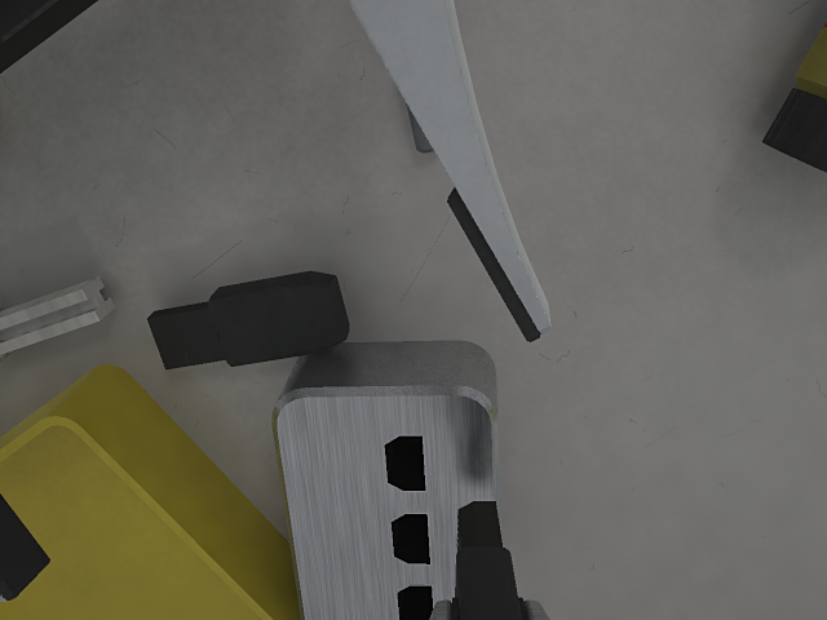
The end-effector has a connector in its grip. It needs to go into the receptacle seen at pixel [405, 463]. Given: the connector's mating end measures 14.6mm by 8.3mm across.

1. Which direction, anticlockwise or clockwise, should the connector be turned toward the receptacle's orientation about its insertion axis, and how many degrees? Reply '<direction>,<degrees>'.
anticlockwise,3
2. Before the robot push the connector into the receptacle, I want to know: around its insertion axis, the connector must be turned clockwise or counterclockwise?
Counterclockwise
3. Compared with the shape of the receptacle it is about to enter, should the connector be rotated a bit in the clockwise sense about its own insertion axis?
No
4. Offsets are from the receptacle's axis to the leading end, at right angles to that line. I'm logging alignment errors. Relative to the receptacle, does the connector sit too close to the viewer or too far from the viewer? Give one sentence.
It sits too far from the viewer.
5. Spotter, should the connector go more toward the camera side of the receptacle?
Yes
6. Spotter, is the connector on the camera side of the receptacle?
No
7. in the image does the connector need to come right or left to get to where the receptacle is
left
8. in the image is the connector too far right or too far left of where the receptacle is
too far right
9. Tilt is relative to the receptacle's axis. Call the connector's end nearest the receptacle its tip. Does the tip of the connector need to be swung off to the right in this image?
Yes.
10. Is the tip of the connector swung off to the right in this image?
No.
